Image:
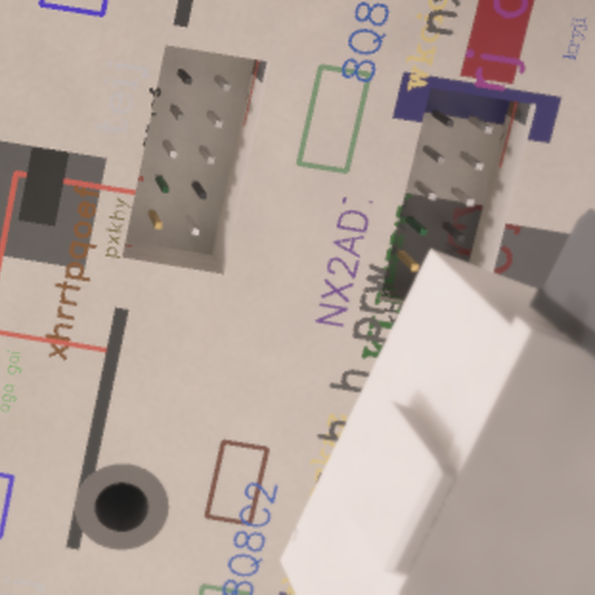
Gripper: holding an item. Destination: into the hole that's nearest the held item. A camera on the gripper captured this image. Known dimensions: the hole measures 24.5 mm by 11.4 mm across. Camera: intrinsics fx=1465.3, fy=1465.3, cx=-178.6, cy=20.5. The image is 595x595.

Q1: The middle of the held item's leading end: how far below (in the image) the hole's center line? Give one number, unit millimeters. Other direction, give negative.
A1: +0.4
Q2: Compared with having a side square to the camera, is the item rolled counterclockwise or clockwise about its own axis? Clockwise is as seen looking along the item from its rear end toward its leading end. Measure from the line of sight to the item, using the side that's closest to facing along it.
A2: Counterclockwise
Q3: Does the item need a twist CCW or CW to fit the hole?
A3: It needs a 12° twist CCW.
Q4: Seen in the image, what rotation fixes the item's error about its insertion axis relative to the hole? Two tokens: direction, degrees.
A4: anticlockwise 12
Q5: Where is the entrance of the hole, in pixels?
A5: [195, 161]
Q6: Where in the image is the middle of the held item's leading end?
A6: [427, 434]
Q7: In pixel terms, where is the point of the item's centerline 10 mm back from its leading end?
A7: [486, 511]
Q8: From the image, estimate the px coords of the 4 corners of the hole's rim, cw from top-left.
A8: [165, 44], [270, 61], [223, 274], [121, 257]
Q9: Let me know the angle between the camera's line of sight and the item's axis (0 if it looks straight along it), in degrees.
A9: 32
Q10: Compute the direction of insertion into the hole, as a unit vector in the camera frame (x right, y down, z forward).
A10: [0.05, -0.19, 0.98]
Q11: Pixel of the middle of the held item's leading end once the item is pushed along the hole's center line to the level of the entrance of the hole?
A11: [221, 164]
